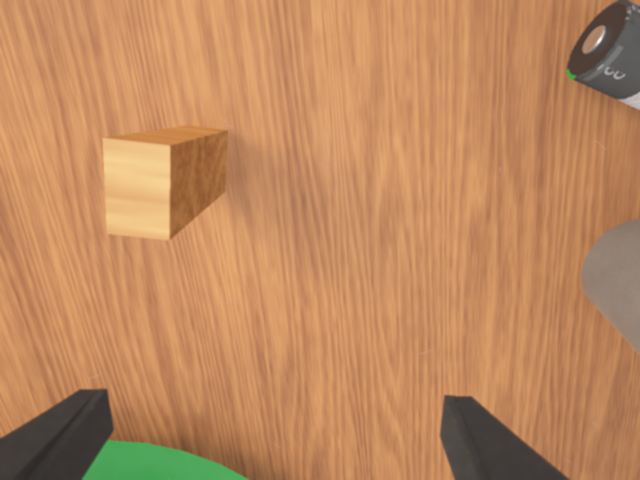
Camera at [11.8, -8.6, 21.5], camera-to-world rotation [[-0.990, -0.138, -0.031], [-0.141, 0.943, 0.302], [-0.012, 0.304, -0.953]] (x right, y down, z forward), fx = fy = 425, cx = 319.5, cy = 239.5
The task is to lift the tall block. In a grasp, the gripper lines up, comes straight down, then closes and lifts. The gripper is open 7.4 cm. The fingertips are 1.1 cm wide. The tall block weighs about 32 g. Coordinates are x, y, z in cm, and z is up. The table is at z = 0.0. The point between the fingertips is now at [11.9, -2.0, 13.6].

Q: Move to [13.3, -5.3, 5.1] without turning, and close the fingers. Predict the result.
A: A finger hits the tall block on the way in.
